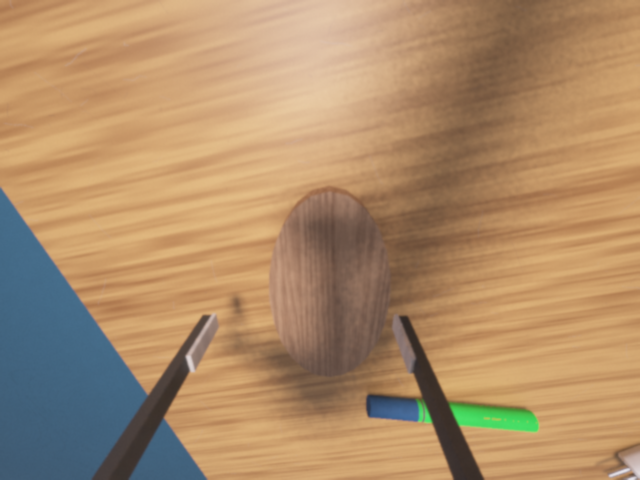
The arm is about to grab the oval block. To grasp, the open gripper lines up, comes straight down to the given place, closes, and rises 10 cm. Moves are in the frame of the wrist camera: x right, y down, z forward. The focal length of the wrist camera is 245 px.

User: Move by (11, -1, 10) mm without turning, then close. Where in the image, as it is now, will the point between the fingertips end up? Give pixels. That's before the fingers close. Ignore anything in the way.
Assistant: (324, 313)

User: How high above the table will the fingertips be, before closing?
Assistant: 28 mm

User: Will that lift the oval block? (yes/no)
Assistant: no

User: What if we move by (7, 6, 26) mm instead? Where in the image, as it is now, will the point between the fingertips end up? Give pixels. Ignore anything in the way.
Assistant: (317, 316)

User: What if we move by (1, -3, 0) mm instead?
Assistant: (306, 314)

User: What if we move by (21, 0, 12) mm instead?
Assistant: (342, 314)

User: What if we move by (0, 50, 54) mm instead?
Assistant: (309, 362)
